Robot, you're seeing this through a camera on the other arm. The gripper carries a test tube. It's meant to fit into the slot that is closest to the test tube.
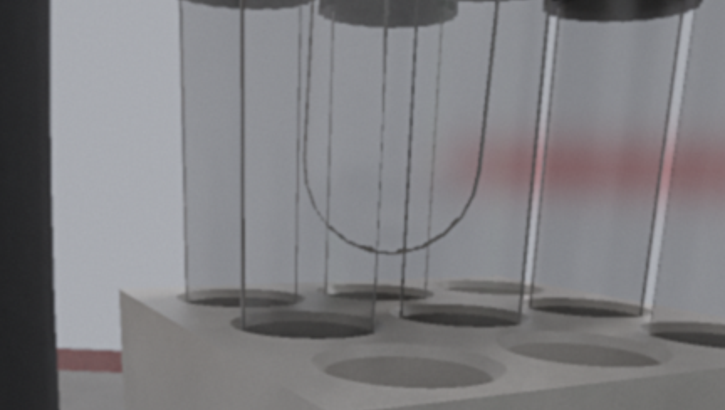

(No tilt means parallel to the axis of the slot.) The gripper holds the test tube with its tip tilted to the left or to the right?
The tip is tilted to the left.
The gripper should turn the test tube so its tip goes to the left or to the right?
So the tip goes to the right.
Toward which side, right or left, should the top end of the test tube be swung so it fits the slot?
left
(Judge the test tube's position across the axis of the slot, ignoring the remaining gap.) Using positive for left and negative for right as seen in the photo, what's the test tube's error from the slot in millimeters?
+5 mm
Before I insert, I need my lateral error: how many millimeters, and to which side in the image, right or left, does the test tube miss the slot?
5 mm, left
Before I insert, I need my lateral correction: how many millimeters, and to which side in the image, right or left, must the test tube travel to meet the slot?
5 mm, right
